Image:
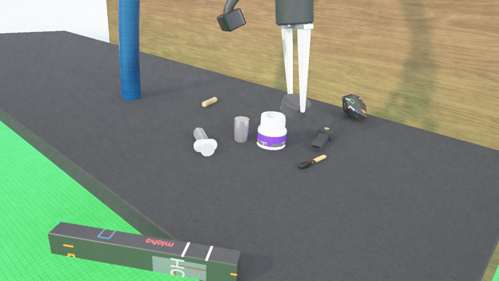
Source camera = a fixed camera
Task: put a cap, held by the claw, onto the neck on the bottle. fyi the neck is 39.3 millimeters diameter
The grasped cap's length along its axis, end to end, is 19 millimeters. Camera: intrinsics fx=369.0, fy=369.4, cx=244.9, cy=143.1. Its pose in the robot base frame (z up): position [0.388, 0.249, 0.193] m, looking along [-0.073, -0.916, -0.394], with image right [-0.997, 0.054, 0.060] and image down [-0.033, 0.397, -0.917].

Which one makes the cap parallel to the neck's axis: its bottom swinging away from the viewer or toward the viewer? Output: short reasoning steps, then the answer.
If it were straight, the cap would be seen about 72° from end-on
It's seen about 56° from end-on
Its back end leans 72 - 56 = 16° toward the viewer, so its bottom points away from the viewer
Final answer: toward
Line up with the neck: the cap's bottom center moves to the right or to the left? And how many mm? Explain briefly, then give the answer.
Bottom at (294,111), neck at (273,115)
Gap along the axis ≈ 7.1 mm
Pushed straight on, it lands at (293,115)
Its miss has a component of 19.9 px to the right
Scale that way ≈ 0.62 px/mm
Offset = 19.9 / 0.62 = 32.1 mm
Final answer: 32.1 mm left
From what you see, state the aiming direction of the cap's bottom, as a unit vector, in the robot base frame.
[0.06, -0.30, -0.95]
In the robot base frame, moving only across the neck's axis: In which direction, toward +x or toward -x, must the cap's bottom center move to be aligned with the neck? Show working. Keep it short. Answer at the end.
Move to the right ≈ -31.9 mm, along [-0.98, 0.18, 0.00]
Move away from the viewer ≈ -10.0 mm, along [-0.18, -0.98, 0.00]
x: -31.9 × -0.98 + -10.0 × -0.18 = 33.1 mm
Final answer: +x
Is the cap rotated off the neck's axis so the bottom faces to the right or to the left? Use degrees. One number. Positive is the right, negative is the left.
-6
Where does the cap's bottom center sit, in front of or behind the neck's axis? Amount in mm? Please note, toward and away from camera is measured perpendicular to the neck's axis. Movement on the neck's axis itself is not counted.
Hard to tell from this view: somewhere between 1.0 mm behind and 22.0 mm behind. I'd look again from closer, or from another side.
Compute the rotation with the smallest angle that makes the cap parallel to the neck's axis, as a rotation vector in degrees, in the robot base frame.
[18, 3, 0]
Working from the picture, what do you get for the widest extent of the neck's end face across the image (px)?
24
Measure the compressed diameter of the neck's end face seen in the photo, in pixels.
7
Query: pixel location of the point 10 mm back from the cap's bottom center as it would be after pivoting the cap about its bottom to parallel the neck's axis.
(294,105)
